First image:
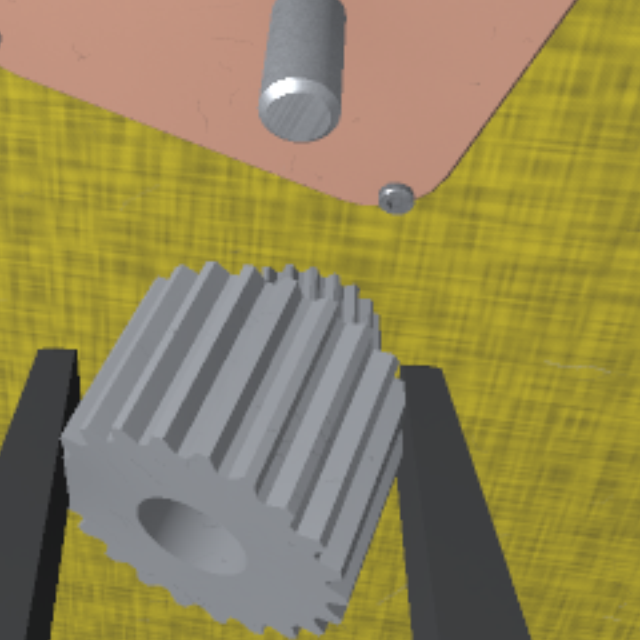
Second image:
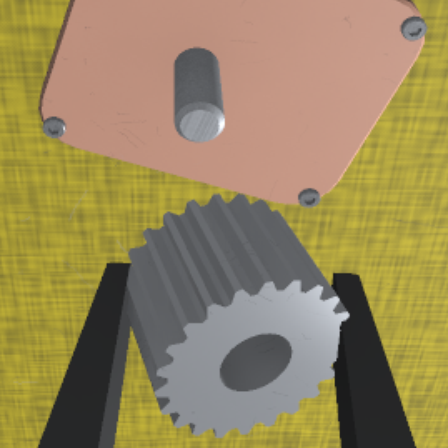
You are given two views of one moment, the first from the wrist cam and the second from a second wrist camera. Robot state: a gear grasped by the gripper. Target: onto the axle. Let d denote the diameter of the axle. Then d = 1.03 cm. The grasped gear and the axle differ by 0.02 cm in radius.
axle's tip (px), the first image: (298, 117)
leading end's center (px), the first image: (273, 366)
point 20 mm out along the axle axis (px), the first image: (287, 229)
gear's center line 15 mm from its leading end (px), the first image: (212, 492)
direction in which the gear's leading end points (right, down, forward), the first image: [0.45, -0.60, 0.66]
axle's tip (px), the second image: (199, 126)
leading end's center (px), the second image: (208, 268)
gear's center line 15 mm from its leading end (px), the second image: (243, 337)
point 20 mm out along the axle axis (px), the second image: (203, 192)
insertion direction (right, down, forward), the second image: [0.00, -0.55, 0.83]
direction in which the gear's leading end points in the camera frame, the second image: [-0.29, -0.45, 0.84]
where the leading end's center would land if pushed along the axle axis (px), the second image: (199, 123)
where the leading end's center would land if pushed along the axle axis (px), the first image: (298, 121)
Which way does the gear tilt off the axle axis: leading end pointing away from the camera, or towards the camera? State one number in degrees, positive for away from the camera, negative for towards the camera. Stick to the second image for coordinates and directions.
4
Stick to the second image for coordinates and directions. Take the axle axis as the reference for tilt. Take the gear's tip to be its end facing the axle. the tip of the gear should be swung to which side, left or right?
right
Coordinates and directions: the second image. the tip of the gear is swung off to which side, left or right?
left
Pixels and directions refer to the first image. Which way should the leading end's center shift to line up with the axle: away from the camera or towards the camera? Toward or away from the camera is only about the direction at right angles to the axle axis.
towards
